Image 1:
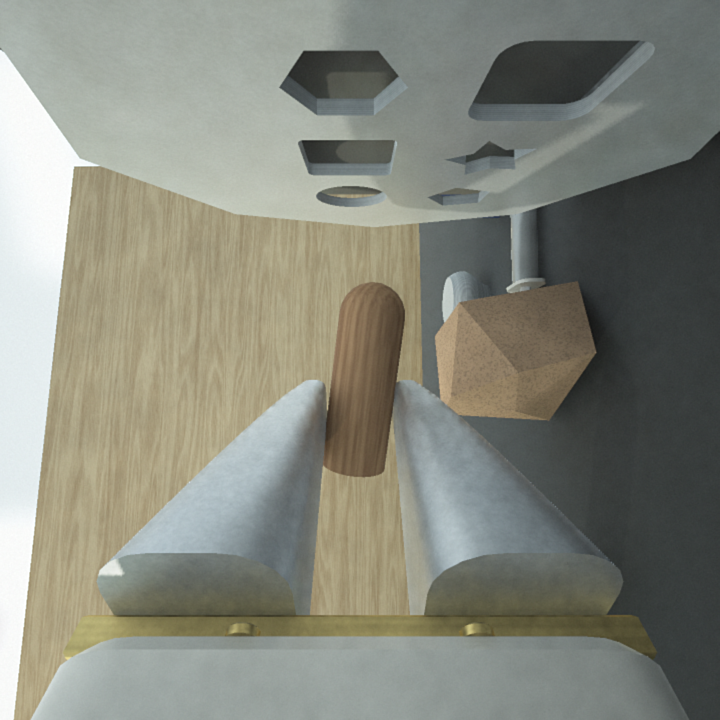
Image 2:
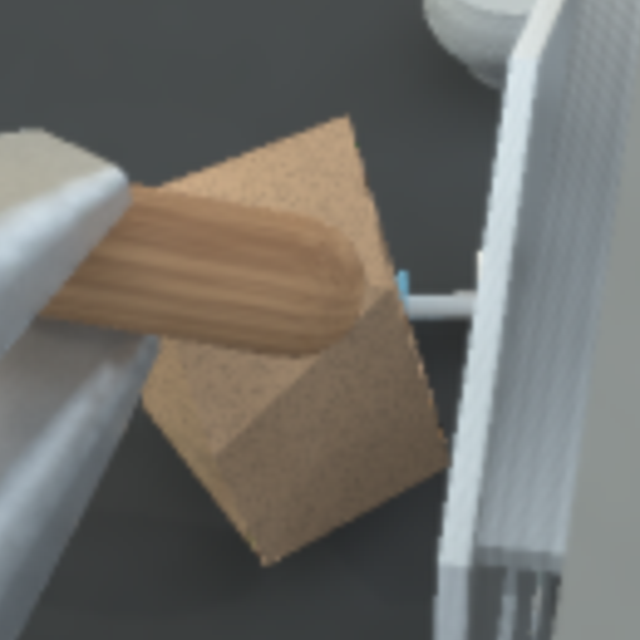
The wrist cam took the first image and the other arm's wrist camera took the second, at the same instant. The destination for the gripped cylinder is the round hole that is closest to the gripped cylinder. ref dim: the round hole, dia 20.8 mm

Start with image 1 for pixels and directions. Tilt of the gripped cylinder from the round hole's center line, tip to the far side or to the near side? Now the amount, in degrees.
0 degrees

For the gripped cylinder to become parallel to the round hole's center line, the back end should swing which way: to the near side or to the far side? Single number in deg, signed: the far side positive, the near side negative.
0

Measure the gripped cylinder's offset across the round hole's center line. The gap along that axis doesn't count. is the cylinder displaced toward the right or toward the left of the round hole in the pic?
toward the right

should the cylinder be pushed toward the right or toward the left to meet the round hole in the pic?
toward the left

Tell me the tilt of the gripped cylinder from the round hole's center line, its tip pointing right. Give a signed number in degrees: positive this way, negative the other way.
7

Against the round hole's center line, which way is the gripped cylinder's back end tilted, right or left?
Left

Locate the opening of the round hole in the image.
(351, 197)

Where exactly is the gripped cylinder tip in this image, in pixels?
(376, 283)

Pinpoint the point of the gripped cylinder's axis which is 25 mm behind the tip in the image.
(365, 365)

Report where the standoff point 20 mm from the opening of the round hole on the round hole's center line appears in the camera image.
(351, 266)

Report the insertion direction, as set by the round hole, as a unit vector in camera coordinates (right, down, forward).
[0.00, -0.99, -0.10]

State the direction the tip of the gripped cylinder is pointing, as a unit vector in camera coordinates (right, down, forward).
[0.12, -0.99, -0.10]

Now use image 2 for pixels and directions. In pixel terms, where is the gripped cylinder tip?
(363, 298)

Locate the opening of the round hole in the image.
(545, 271)

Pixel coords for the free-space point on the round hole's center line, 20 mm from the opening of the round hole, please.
(398, 258)

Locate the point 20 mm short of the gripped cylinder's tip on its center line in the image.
(218, 272)

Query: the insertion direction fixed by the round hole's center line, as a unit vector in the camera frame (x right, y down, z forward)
[0.99, 0.09, -0.07]

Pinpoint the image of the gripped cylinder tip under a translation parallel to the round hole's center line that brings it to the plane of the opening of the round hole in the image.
(544, 315)

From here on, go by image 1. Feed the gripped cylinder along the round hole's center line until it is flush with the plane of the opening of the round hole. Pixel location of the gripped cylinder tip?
(376, 196)

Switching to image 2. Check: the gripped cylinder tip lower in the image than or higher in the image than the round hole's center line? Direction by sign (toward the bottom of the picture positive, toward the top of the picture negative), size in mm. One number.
5.8

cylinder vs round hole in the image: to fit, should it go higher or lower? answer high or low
high
